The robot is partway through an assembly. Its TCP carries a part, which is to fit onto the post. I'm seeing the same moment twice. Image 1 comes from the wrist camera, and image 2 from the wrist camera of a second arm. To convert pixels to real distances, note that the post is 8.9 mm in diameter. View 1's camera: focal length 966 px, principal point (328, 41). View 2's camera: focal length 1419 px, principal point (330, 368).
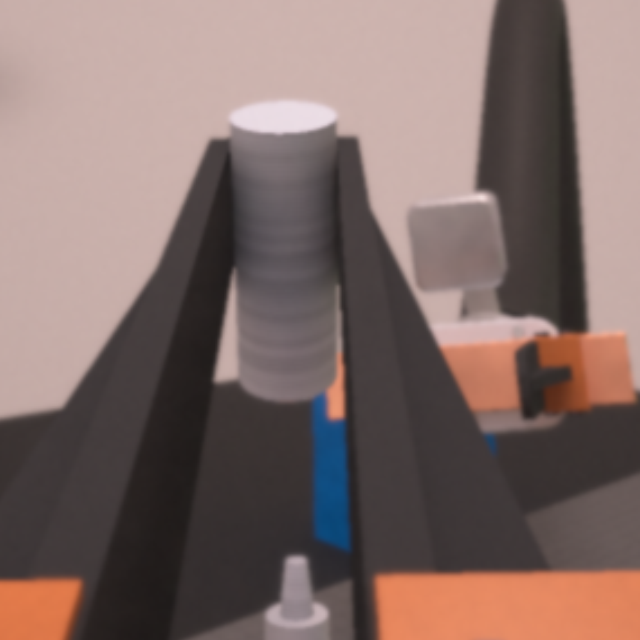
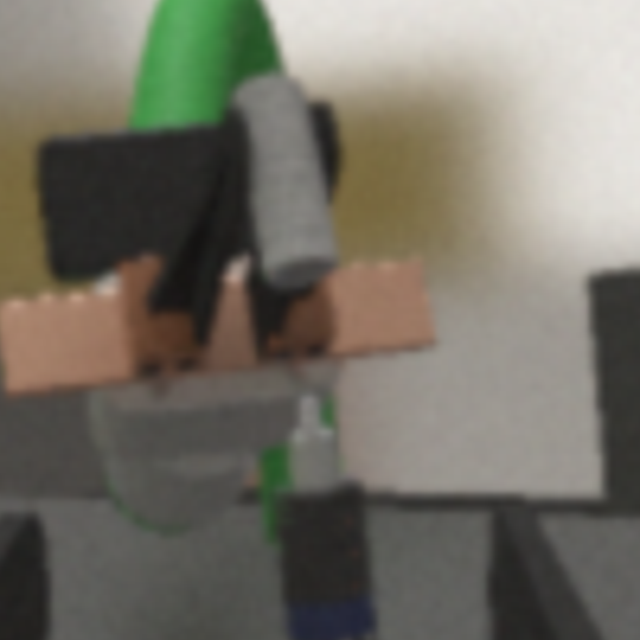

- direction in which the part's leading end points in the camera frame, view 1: [0.01, 0.98, 0.22]
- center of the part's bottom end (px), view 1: (288, 373)
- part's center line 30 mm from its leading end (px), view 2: (274, 122)
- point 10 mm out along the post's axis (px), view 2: (303, 343)
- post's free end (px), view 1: (296, 560)
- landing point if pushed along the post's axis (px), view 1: (289, 557)
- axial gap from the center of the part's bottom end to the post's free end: 23.0 mm
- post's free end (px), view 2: (309, 398)
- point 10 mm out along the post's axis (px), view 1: (295, 478)
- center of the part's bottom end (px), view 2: (302, 271)
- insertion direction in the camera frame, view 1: [0.02, 0.99, -0.16]

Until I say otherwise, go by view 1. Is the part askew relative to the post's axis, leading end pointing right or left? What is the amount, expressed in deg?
right, 1°

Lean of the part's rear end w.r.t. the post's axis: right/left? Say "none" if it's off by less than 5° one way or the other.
none
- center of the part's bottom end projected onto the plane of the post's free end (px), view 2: (315, 398)

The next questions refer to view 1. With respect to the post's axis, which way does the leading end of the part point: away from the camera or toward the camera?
away

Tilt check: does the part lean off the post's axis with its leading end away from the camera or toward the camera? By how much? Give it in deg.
away, 22°
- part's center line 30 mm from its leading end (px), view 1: (284, 162)

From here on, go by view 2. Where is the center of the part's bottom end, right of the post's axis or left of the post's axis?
right

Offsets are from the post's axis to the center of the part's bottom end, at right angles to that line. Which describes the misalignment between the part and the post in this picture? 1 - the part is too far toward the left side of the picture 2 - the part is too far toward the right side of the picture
2
